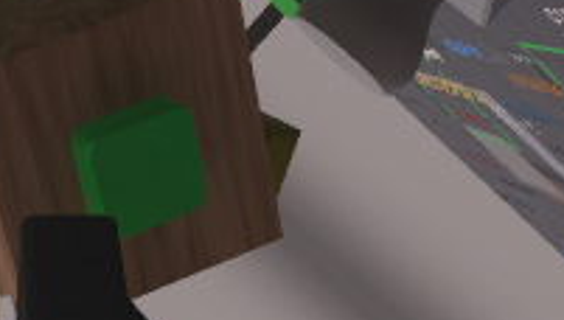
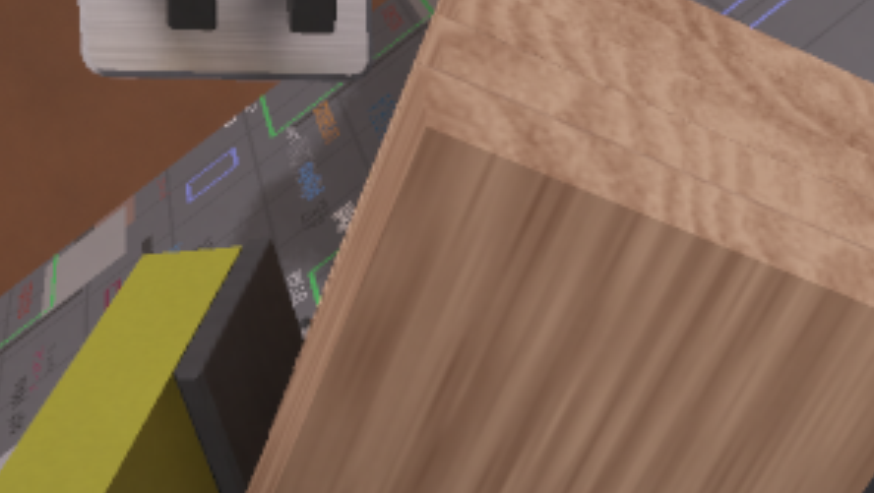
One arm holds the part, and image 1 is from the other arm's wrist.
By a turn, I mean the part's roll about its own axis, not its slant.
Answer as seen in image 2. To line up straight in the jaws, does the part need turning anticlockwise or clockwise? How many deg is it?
anticlockwise, 32 deg
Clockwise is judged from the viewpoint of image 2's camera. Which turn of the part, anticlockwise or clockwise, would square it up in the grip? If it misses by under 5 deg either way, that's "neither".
anticlockwise
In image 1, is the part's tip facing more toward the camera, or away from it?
toward
